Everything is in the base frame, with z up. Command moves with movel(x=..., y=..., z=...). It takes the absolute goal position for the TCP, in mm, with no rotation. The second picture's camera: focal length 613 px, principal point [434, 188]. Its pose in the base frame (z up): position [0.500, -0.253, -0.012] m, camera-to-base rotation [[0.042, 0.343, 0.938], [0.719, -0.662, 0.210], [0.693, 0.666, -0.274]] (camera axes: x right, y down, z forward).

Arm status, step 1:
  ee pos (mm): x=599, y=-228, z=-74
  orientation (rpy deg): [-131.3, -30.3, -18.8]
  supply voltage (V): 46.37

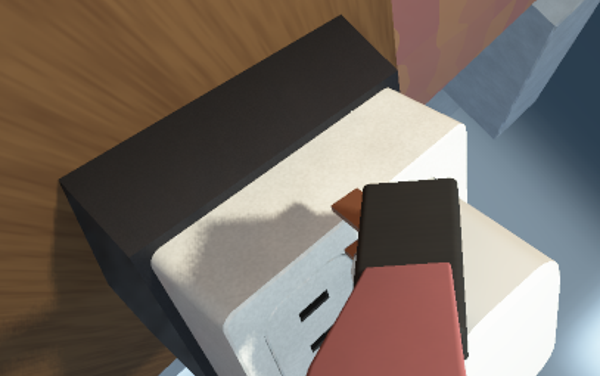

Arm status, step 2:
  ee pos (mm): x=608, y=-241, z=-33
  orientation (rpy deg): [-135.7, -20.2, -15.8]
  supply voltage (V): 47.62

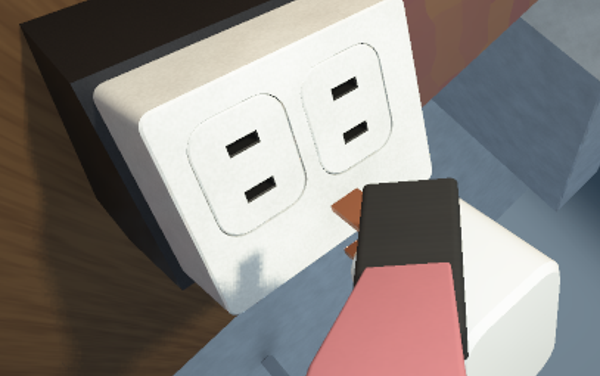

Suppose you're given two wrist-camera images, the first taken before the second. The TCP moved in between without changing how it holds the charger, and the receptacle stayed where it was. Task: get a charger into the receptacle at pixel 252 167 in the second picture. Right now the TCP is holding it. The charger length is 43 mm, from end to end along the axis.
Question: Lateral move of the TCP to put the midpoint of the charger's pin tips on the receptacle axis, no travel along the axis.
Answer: movel(x=607, y=-242, z=-33)
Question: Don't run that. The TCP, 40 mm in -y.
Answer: movel(x=608, y=-281, z=-33)
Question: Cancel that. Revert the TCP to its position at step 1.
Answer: movel(x=599, y=-228, z=-74)
